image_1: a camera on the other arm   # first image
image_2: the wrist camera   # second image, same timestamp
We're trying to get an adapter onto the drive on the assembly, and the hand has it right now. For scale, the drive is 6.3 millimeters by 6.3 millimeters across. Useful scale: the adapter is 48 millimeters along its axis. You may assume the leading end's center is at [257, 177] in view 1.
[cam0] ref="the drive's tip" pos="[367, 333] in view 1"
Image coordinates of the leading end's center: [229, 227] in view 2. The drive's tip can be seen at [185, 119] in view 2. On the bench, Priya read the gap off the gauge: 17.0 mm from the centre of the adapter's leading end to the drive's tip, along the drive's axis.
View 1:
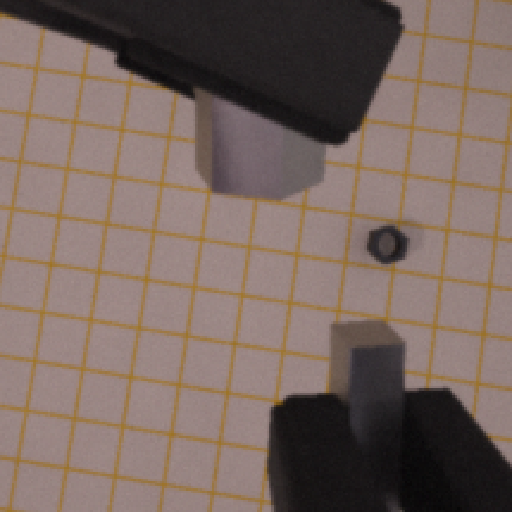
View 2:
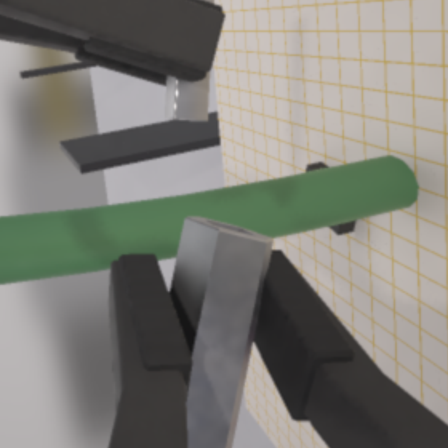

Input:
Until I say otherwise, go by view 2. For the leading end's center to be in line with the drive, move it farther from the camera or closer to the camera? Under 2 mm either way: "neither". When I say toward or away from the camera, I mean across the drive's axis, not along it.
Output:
Farther
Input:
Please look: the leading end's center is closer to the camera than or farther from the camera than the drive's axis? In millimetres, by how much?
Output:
Closer, 9 mm
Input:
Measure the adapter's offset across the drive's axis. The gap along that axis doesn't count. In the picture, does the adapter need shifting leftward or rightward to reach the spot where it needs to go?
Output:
It needs shifting leftward.
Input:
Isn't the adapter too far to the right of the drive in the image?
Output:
Yes
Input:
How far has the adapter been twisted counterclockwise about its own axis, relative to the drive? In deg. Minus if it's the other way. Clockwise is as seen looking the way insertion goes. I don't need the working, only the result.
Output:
4.8
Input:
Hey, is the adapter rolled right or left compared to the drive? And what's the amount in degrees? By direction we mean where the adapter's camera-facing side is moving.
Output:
Left, 4.8 degrees
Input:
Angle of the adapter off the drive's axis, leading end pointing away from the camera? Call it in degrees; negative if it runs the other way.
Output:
4.0
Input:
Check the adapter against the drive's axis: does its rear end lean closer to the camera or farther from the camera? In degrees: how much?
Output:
Closer, 4.0 degrees
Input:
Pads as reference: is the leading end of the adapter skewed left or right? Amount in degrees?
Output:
Right, 14.6 degrees
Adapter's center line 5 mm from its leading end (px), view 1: [258, 134]
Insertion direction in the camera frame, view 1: [0.03, 0.98, 0.18]
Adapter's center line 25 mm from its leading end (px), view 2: [196, 387]
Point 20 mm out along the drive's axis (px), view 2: [178, 229]
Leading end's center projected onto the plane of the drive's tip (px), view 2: [235, 120]
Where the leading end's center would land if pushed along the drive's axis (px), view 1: [257, 322]
